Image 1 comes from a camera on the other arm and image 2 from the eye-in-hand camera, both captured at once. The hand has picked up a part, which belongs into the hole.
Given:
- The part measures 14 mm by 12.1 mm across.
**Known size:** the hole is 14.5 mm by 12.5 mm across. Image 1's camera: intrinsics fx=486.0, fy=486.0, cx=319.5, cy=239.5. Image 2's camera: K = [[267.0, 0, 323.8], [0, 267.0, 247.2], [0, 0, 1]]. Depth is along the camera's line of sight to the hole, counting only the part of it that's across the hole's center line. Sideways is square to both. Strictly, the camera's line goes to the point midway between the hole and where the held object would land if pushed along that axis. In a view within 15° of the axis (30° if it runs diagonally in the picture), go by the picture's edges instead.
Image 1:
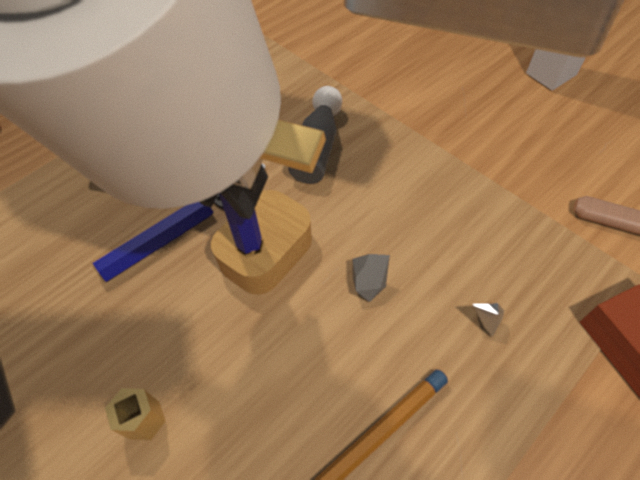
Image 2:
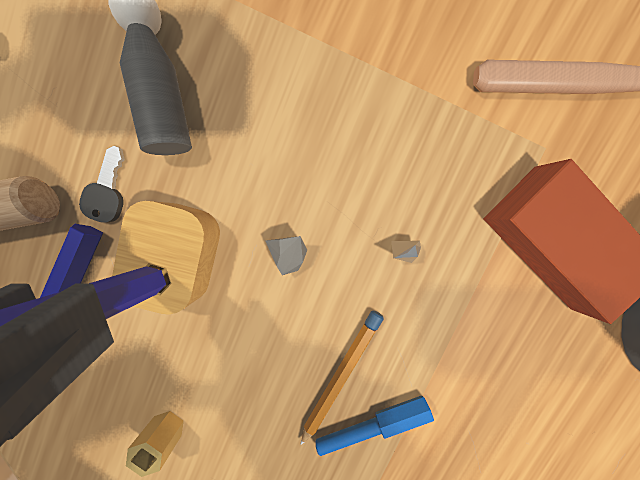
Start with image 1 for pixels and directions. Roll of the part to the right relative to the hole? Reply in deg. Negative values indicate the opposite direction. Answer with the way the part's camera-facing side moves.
0
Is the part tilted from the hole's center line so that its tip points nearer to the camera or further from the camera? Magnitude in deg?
0 deg
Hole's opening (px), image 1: (249, 244)
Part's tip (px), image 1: (249, 242)
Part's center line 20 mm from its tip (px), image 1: (242, 220)
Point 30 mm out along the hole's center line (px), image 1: (240, 210)
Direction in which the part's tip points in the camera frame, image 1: [0.03, 0.53, 0.85]
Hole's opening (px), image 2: (154, 279)
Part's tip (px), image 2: (151, 280)
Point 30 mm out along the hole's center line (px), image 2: (104, 299)
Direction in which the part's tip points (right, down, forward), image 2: [-0.02, -0.12, 0.99]
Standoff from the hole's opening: 2.1 mm
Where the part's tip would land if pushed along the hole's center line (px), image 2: (154, 279)
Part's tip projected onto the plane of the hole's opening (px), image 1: (249, 244)
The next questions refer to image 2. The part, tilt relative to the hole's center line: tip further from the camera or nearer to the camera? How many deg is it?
0 deg
